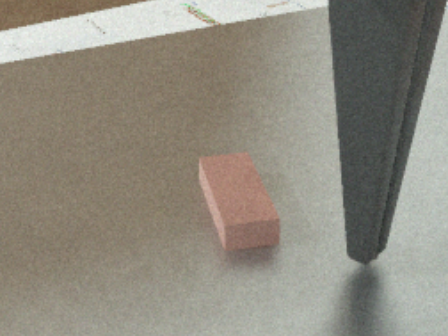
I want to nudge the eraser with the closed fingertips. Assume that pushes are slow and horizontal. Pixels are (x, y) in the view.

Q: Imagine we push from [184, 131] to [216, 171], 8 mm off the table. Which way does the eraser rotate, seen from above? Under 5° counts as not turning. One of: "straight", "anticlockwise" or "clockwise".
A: straight
